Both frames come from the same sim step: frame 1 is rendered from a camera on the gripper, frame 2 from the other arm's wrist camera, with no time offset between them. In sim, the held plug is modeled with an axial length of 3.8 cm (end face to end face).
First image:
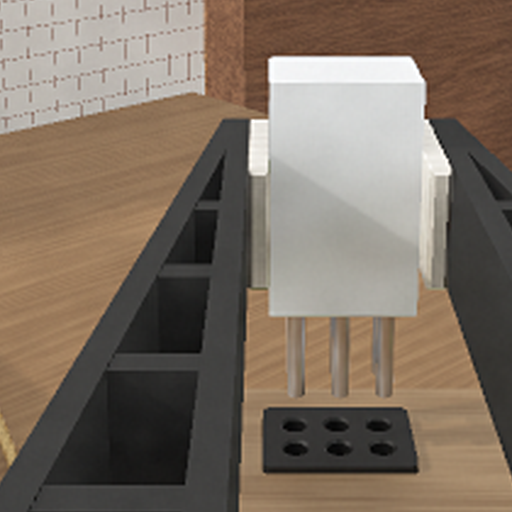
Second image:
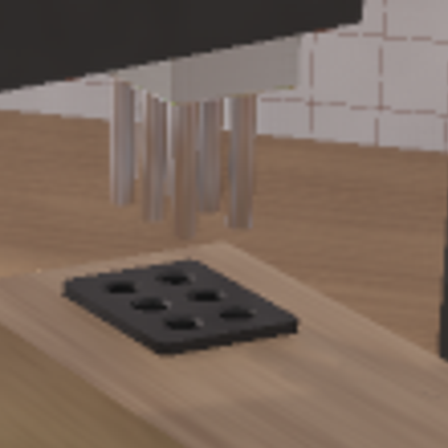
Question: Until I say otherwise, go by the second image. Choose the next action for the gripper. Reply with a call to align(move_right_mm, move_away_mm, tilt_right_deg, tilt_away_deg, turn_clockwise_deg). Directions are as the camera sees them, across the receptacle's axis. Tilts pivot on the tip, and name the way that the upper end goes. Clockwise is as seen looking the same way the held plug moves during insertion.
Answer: align(0.0, 0.0, 0, 0, 0)
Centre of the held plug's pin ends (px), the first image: [338, 382]
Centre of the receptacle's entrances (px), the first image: [337, 435]
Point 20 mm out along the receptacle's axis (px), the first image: [340, 280]
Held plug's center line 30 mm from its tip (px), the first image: [343, 139]
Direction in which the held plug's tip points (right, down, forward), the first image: [0.00, 0.97, 0.26]
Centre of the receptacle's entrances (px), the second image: [178, 299]
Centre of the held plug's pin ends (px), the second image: [180, 214]
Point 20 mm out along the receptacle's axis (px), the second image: [184, 49]
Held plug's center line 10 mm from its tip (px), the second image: [183, 87]
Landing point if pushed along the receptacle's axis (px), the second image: [178, 299]
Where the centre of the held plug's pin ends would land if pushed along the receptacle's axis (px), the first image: [337, 435]
